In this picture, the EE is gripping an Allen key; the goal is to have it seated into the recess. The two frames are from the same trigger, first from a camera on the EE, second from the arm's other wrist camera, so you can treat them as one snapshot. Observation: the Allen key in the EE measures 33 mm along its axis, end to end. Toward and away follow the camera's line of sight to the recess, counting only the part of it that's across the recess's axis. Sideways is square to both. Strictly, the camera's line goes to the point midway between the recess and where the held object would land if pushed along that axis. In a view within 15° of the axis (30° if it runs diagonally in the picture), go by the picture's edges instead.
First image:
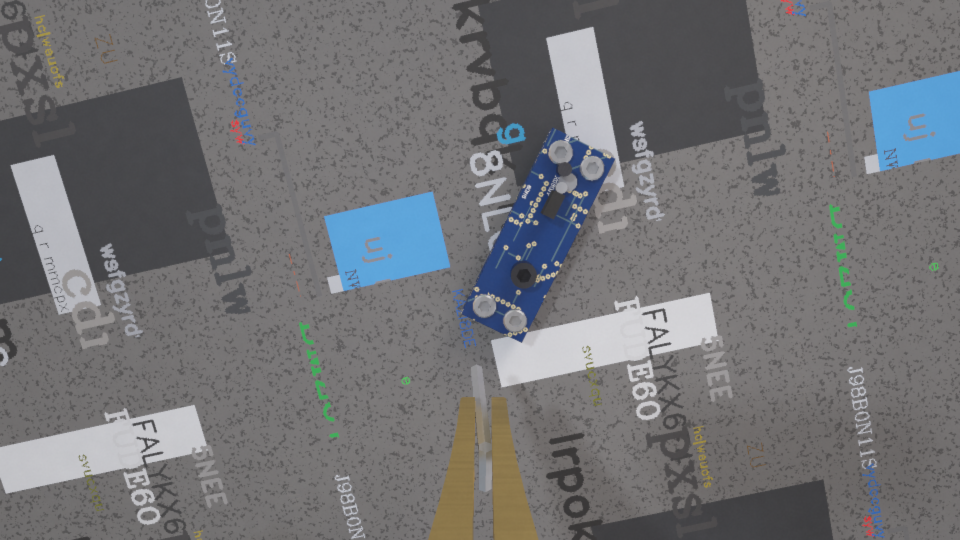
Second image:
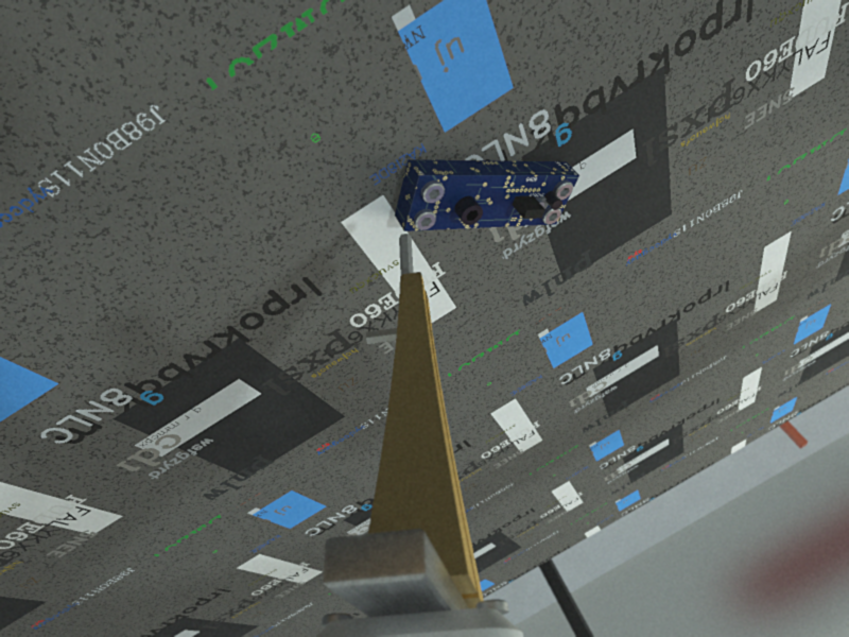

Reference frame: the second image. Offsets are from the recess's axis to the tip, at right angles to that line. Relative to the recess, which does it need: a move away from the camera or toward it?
away

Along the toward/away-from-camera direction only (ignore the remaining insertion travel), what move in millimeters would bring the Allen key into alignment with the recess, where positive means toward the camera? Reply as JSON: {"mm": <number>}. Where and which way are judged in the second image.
{"mm": -20}
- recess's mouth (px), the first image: (523, 275)
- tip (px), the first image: (476, 369)
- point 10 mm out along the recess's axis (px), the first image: (525, 281)
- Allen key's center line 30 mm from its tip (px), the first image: (485, 448)
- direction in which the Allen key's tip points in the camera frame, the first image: [-0.08, -0.47, 0.88]
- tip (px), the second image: (405, 236)
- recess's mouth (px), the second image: (472, 215)
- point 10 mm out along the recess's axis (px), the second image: (486, 234)
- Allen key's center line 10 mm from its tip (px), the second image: (406, 265)
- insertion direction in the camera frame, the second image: [-0.38, -0.69, 0.61]
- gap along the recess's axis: 11 mm
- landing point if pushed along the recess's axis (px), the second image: (391, 214)
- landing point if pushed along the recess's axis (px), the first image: (477, 358)

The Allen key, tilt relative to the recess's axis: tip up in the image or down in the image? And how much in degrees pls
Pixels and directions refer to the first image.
up, 20°
